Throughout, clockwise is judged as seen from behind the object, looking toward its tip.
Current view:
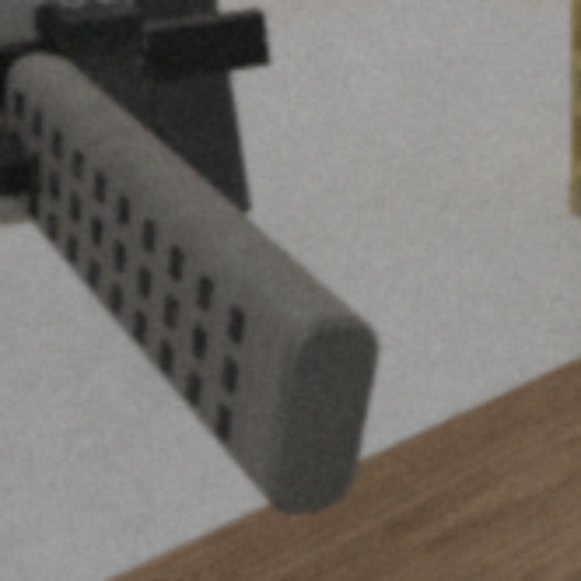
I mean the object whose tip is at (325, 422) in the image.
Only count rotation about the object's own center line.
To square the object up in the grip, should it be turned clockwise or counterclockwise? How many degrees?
clockwise, 16°
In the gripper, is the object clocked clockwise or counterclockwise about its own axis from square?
counterclockwise
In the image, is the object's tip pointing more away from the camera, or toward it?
toward
